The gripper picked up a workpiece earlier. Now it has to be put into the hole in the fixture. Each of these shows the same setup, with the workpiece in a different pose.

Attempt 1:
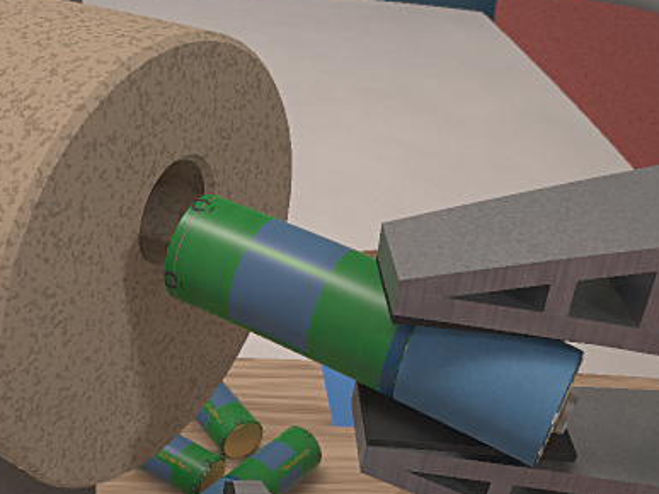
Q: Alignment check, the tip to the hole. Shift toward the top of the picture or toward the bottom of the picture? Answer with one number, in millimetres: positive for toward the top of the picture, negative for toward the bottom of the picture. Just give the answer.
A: 3.1
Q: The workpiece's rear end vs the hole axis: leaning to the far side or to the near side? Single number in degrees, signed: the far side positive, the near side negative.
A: 5
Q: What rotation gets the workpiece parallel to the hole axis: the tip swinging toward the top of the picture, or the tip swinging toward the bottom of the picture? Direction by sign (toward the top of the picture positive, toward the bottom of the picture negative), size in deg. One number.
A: 0
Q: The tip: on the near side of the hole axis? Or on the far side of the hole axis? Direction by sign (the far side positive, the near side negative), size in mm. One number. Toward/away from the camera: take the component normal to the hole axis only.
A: -4.4

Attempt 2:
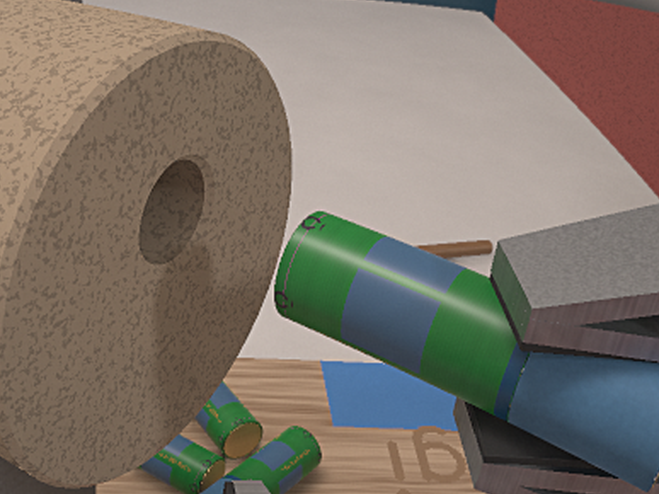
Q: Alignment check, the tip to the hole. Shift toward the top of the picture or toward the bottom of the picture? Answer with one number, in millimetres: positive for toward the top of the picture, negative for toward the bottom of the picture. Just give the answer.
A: 0.0
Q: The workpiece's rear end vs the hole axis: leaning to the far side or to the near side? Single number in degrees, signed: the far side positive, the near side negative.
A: 0
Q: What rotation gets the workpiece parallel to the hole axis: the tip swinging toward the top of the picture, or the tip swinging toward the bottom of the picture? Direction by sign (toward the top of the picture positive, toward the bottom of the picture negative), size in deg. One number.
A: 0
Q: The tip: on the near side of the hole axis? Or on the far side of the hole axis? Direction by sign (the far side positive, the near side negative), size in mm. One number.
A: 0.0
